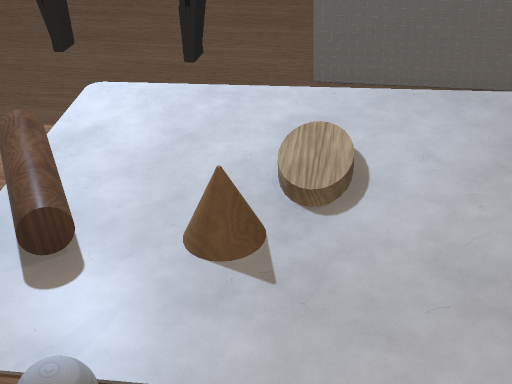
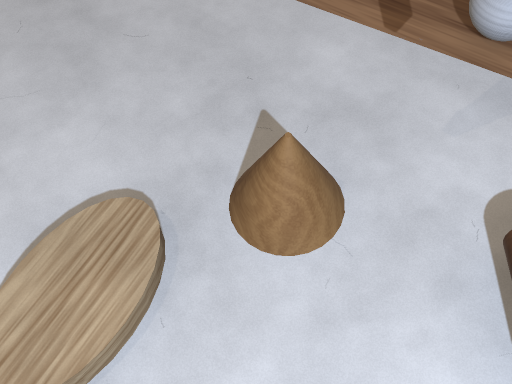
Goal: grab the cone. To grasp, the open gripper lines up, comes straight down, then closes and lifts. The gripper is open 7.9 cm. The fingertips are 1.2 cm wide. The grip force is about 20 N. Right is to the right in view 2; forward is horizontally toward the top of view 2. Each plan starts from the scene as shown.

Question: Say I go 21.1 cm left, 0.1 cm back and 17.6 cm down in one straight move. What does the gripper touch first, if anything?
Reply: The oval block

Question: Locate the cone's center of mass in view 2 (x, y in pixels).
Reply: (287, 188)

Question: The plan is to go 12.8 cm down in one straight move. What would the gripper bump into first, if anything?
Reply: The cone
